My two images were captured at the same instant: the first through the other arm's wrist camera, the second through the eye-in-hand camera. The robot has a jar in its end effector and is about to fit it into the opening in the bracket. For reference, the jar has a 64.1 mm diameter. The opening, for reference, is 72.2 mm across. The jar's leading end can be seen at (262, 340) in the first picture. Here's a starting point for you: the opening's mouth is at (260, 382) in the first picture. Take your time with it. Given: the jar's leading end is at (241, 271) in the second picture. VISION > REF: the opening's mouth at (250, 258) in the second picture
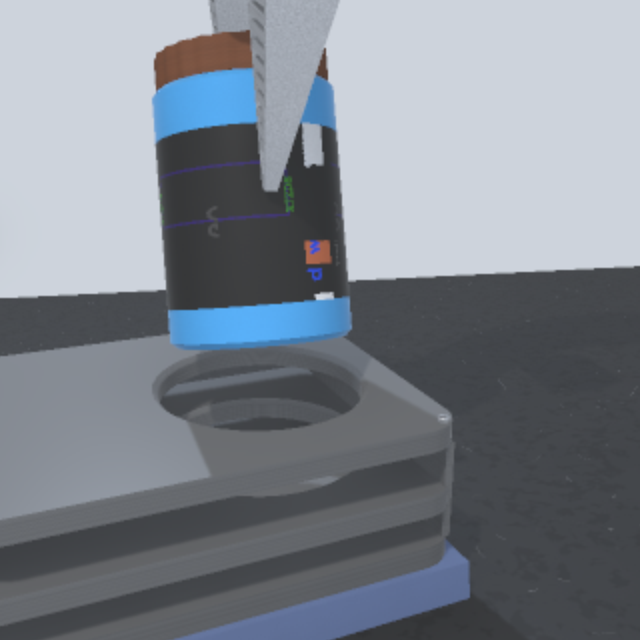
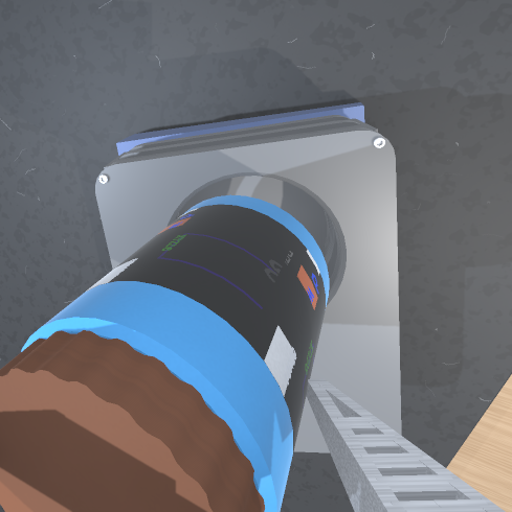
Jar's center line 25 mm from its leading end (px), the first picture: (256, 269)
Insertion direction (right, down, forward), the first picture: [-0.01, 0.96, 0.26]
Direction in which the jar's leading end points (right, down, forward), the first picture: [0.08, 1.00, -0.01]
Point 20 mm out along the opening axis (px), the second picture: (251, 281)
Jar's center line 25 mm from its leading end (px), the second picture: (220, 303)
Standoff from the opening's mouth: 14.6 mm
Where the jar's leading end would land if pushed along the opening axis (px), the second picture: (241, 255)
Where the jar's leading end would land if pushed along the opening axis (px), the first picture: (262, 378)
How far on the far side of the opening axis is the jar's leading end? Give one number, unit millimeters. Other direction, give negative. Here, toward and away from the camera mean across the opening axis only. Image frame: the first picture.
3.7
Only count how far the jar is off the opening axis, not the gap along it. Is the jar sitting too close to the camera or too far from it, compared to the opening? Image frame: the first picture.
Too far
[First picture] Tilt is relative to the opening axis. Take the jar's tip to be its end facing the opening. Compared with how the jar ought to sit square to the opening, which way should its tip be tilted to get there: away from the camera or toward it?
Away from the camera
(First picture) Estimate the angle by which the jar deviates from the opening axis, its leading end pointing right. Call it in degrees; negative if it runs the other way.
4
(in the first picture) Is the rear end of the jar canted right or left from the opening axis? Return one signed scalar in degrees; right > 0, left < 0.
-4
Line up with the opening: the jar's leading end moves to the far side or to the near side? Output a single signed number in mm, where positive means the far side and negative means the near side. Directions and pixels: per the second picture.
1.5
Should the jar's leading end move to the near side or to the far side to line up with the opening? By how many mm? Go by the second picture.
1.5 mm to the far side
